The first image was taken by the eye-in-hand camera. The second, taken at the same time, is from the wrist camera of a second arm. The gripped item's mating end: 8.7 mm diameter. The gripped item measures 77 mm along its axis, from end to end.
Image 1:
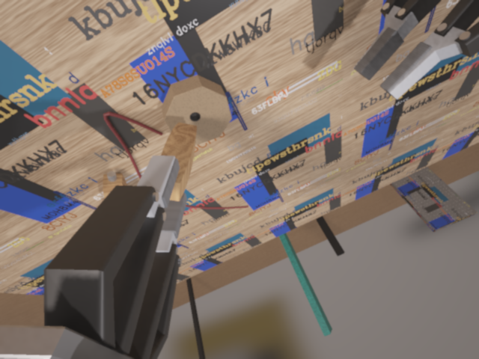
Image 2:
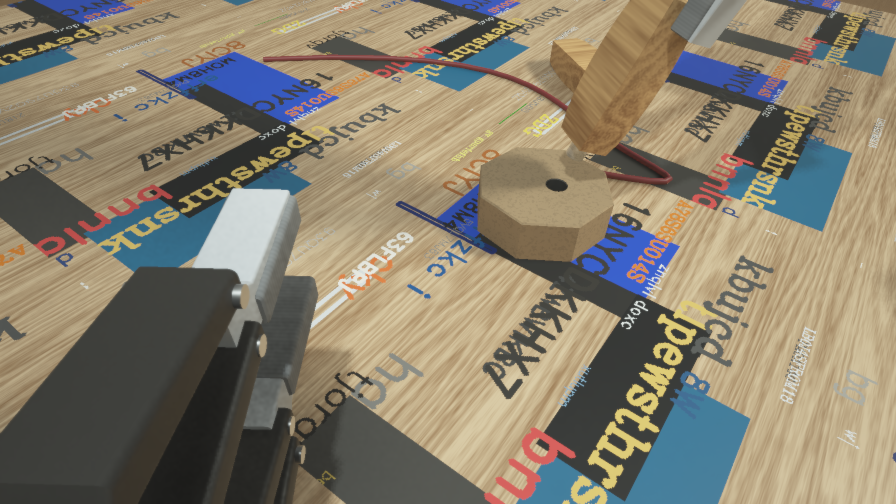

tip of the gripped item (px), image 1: (188,127)
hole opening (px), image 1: (195,116)
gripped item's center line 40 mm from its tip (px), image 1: (179,155)
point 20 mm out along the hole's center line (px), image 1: (199,130)
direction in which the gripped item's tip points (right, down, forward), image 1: [0.02, -0.71, 0.71]
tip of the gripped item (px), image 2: (573,156)
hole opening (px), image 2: (556,184)
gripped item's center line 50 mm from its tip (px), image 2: (635,58)
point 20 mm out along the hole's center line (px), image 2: (563,148)
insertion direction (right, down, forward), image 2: [-0.04, 0.74, 0.67]
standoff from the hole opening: 12.7 mm
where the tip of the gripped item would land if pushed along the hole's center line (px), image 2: (568,178)
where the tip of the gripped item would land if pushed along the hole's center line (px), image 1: (186,119)
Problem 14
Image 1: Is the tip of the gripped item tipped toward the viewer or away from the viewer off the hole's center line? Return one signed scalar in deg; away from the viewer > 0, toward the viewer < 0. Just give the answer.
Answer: +9
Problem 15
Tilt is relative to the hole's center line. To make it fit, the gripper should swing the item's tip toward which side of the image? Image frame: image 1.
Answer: Left
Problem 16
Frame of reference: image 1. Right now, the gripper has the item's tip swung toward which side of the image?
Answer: Right
